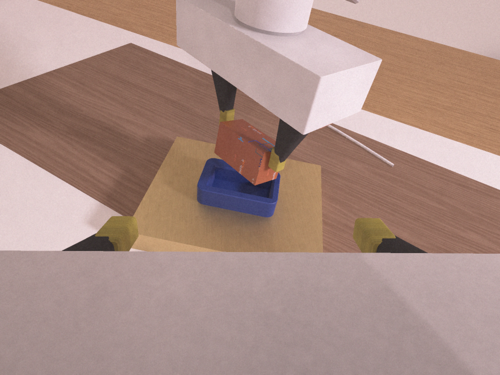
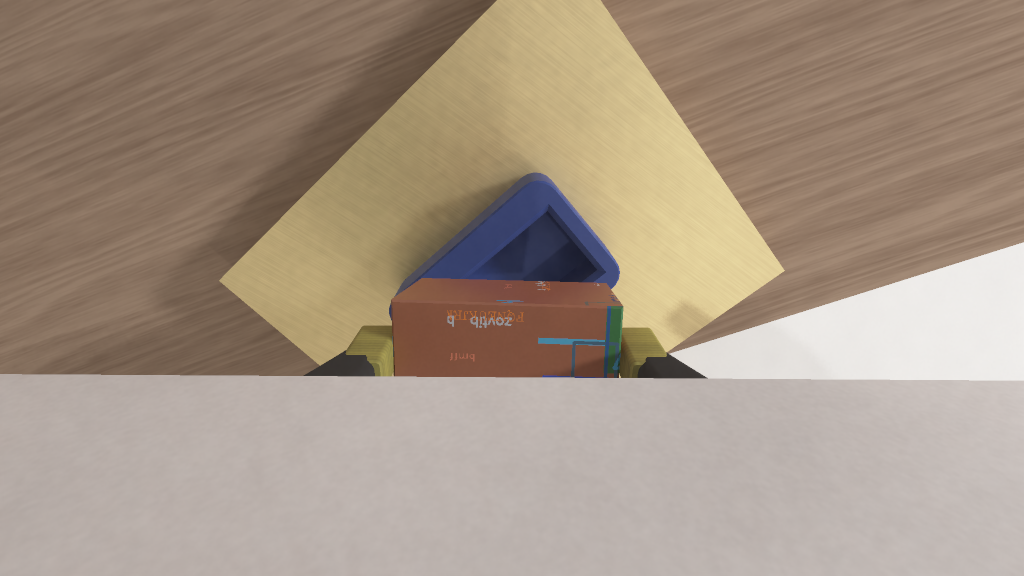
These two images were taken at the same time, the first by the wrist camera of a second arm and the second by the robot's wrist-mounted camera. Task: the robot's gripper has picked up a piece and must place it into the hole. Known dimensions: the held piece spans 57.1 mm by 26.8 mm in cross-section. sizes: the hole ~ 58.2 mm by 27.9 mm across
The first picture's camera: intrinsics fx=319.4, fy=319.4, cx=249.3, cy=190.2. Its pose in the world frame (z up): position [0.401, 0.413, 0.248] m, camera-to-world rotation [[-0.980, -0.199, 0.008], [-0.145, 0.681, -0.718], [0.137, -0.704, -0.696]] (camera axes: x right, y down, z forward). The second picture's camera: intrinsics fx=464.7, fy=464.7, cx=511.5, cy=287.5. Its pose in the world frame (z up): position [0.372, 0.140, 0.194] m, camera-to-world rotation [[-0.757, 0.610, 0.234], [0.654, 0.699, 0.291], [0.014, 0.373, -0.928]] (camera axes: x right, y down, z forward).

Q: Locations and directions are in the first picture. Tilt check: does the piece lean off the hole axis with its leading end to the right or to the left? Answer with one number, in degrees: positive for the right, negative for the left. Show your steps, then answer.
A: Leading end at [244, 165]
30 mm back along its center line: [251, 136]
If it were straight, that would be at [248, 138]
The difference has a component of 2.6 px to the right
At about 1.18 px/mm, that's 2.6 / 1.18 = 2.2 mm
Its back end leans asin(2.2 / 30) = 4° that way, so its leading end points to the left
Answer: -4
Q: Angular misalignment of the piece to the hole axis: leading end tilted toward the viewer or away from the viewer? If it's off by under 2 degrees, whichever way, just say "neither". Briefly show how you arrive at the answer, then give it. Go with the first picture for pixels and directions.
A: Leading end at [244, 165]
30 mm back along its center line: [251, 136]
If it were straight, that would be at [248, 138]
The difference has a component of 3.8 px away from the viewer
At about 0.68 px/mm, that's 3.8 / 0.68 = 5.6 mm
Its back end leans asin(5.6 / 30) = 11° that way, so its leading end points toward the viewer
Answer: toward
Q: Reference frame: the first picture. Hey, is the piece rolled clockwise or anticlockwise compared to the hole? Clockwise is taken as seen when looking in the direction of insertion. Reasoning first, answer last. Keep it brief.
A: Across its leading end, its midline runs from [225, 151] to [265, 182]
Matched to the hole, that would run from [214, 158] to [274, 173]
So it's rolled about 42° clockwise
Answer: clockwise
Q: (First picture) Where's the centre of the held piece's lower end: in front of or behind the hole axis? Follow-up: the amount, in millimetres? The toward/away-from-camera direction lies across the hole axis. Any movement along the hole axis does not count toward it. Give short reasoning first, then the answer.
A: The first picture: leading end at [244, 165], hole at [242, 180]
The second picture: leading end at [512, 321], hole at [509, 294]
Let g be the gap along the axis, d the offset away from the first picture's camera, and s the offset to the right in the first picture
s ≈ -0.1 mm
In the first picture it looks 13.7 mm out along the axis: 0.74 g + 0.68 d = 13.7
In the second picture it looks 8.6 mm out along the axis: 0.39 g - 0.68 d - 0.63 s = 8.6
Solving: g = 19.7 mm, d = -1.3 mm
Answer: 1.3 mm in front
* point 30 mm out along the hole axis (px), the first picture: [246, 156]
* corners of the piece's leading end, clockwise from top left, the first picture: [214, 153], [235, 149], [275, 178], [254, 185]
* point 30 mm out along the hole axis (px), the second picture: [510, 333]
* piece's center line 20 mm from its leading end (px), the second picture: [508, 341]
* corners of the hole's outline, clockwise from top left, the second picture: [423, 316], [547, 212], [598, 271], [475, 366]
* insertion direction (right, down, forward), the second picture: [-0.01, -0.37, 0.93]
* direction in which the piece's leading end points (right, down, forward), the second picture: [0.06, -0.20, 0.98]
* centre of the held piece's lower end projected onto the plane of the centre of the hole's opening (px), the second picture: [511, 297]
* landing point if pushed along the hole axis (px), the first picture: [241, 181]
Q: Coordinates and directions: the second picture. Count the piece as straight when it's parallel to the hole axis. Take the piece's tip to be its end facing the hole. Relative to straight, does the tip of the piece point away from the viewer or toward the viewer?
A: away
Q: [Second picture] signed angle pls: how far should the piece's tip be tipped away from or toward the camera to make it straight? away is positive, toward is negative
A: -11°
